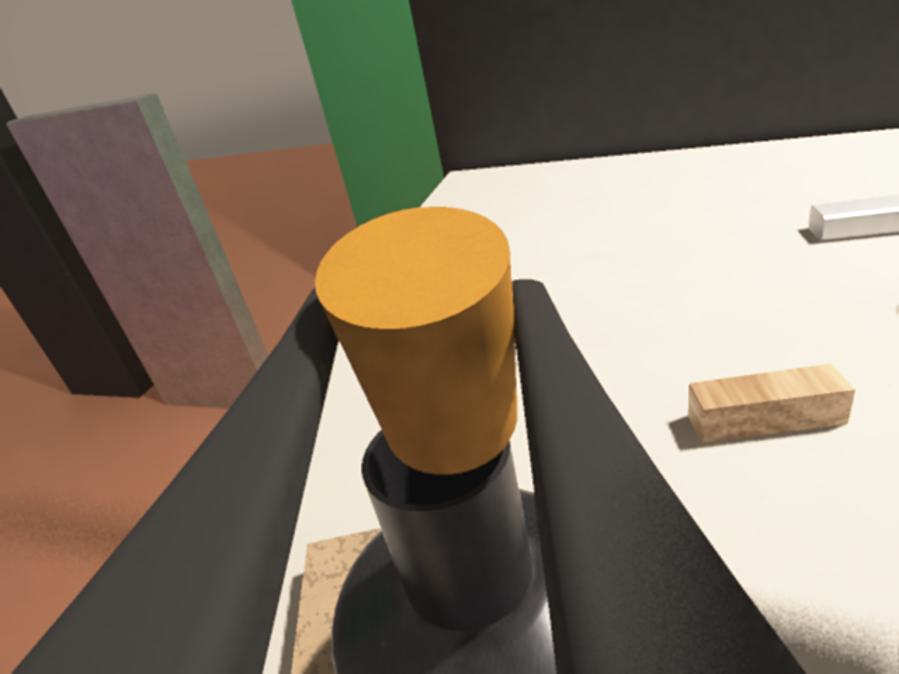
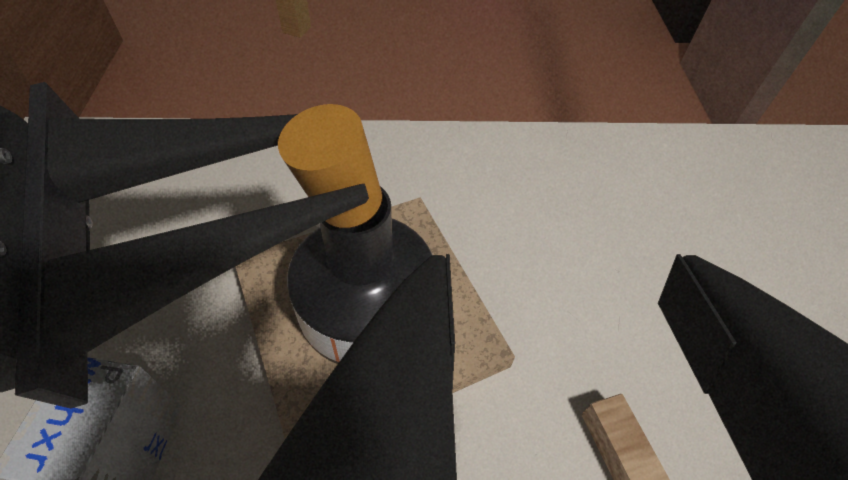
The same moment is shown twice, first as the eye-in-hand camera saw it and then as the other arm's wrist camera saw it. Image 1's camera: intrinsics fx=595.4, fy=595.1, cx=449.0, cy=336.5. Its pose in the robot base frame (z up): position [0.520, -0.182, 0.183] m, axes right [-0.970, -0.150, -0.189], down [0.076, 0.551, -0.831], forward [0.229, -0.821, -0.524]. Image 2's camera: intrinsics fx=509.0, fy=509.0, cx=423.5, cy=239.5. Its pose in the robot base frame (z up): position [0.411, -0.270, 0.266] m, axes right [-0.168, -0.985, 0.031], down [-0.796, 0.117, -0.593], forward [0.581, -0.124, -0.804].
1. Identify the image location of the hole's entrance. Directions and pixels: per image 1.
(434, 451)
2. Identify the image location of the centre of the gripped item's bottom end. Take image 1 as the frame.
(450, 416)
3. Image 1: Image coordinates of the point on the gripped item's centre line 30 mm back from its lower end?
(421, 299)
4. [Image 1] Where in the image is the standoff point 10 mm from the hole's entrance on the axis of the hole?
(424, 414)
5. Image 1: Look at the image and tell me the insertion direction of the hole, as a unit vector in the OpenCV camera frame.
[0.19, 0.83, 0.52]
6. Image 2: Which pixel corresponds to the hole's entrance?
(354, 206)
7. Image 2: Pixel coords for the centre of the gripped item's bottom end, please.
(350, 200)
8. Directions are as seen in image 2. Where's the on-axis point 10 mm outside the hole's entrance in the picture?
(352, 190)
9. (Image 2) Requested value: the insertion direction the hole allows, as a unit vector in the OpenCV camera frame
[-0.03, 0.59, 0.80]
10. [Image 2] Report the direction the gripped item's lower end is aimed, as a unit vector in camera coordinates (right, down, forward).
[0.15, 0.51, 0.85]
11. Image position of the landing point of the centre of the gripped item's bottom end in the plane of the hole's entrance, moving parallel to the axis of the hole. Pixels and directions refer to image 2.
(352, 216)
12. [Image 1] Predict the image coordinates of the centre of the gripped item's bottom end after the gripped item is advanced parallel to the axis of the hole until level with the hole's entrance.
(460, 455)
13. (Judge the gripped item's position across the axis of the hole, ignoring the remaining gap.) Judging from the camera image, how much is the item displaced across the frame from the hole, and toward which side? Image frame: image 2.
1 mm toward the left
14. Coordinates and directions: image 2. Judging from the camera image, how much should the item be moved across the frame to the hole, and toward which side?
1 mm toward the right
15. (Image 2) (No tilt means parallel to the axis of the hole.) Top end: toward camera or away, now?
toward
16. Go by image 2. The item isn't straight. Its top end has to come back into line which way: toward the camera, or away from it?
away
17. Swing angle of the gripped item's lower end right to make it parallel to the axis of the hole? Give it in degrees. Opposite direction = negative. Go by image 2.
-11
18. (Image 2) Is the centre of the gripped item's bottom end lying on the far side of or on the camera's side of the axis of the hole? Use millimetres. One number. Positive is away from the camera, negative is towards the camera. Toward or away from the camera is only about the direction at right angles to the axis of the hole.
-6
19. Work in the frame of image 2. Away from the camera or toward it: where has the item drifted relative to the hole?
Toward it
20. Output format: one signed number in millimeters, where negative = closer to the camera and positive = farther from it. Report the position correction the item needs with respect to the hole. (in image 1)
3
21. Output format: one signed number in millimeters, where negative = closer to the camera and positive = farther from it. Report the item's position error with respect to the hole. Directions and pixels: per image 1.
-3
